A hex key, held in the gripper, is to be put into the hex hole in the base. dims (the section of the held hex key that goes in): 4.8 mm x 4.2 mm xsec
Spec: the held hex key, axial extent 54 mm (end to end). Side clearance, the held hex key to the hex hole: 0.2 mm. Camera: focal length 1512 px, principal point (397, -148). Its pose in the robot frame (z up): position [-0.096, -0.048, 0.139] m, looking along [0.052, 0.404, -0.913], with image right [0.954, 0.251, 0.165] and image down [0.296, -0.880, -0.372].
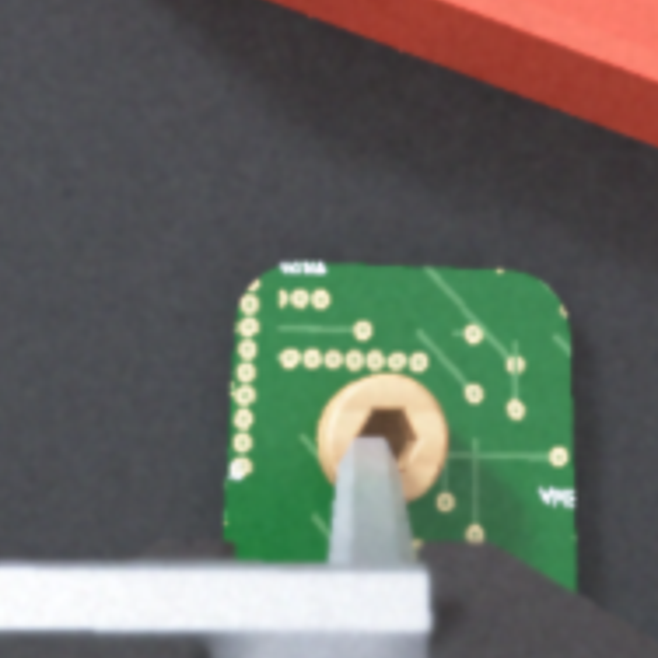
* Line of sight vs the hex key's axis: 7 deg
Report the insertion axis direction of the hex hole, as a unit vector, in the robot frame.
[0.00, 0.00, -1.00]
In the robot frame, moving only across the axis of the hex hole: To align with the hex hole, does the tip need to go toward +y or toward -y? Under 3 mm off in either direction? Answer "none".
none
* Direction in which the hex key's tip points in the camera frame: [-0.02, 0.25, 0.97]
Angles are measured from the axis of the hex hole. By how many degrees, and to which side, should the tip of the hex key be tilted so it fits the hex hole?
8° to the left
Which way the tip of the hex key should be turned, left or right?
It should be turned to the left.
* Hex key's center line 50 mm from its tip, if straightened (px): (516, 462)
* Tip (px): (368, 464)
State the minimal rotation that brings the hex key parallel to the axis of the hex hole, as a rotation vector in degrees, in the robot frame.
[-9, 6, 0]
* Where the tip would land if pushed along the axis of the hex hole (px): (367, 464)
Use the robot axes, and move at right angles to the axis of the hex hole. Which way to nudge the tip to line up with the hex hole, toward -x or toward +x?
+x
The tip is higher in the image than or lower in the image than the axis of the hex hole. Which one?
Lower
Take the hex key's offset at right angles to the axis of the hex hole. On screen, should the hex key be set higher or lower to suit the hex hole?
higher
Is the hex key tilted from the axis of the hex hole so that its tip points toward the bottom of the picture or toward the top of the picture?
Up
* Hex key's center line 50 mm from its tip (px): (374, 608)
